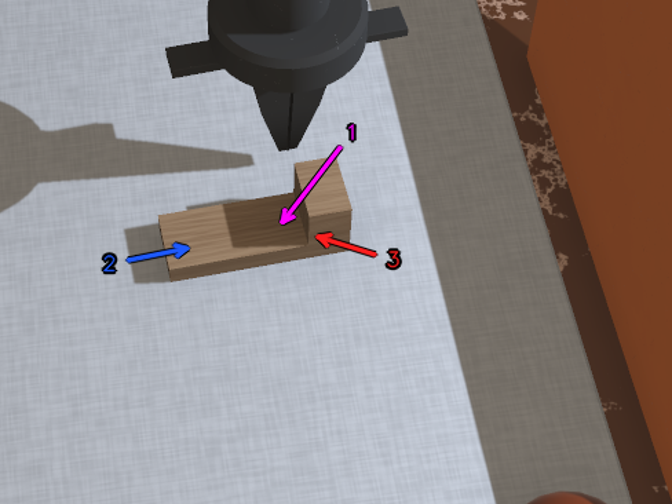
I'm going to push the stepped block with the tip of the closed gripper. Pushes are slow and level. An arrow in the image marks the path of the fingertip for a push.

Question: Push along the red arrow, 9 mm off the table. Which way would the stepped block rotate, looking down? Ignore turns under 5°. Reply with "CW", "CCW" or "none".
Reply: CCW
